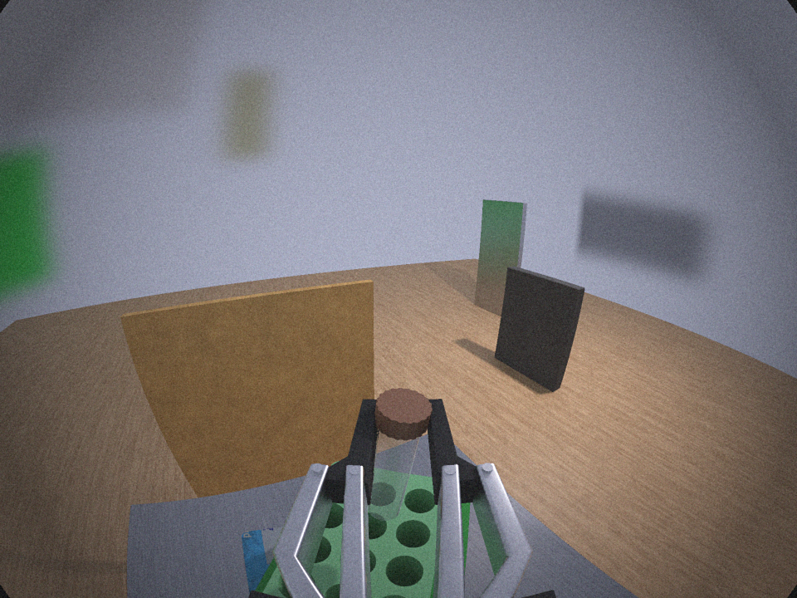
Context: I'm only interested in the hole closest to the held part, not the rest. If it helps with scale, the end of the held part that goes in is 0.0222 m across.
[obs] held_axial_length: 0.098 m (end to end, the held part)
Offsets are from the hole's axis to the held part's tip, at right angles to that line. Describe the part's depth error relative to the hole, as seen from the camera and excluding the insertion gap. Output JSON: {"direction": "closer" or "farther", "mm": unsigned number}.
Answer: {"direction": "closer", "mm": 4}

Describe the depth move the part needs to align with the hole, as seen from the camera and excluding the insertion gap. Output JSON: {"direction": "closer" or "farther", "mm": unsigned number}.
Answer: {"direction": "farther", "mm": 4}

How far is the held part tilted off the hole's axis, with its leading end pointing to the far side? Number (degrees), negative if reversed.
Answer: 1

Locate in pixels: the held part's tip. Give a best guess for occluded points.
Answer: [383, 508]

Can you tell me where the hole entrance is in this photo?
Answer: [370, 525]

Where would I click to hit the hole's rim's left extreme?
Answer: [353, 525]

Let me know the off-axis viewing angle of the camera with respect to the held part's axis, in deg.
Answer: 32°

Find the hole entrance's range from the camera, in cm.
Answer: 25.6 cm

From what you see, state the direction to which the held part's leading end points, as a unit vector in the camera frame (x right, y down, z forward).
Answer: [-0.13, 0.94, 0.33]

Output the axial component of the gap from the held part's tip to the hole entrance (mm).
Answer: 32 mm

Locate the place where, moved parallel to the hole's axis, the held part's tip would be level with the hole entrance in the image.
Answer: [384, 529]

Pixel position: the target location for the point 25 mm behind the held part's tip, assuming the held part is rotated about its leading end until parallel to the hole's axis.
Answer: [383, 488]
